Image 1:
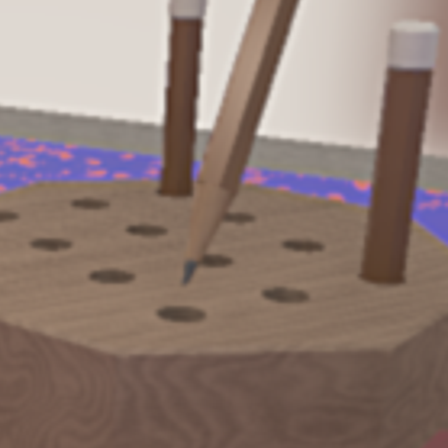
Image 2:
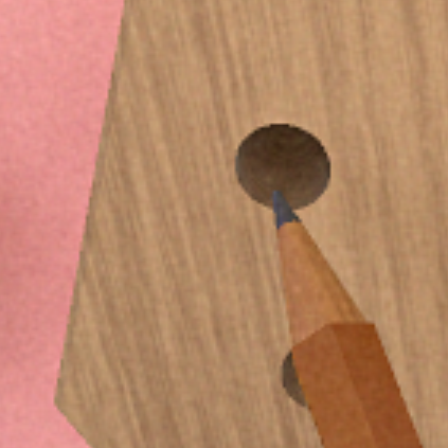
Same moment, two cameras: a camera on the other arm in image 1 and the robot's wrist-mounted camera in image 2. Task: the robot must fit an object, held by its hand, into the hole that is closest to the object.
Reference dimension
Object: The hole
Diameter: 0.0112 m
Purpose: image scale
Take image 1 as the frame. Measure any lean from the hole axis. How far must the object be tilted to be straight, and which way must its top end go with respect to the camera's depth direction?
31.8 degrees, top end toward the camera

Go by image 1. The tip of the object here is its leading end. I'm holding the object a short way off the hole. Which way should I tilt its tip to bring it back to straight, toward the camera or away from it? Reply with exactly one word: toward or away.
away

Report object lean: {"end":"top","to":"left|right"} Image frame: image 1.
{"end":"top","to":"right"}

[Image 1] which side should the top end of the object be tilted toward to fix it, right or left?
left
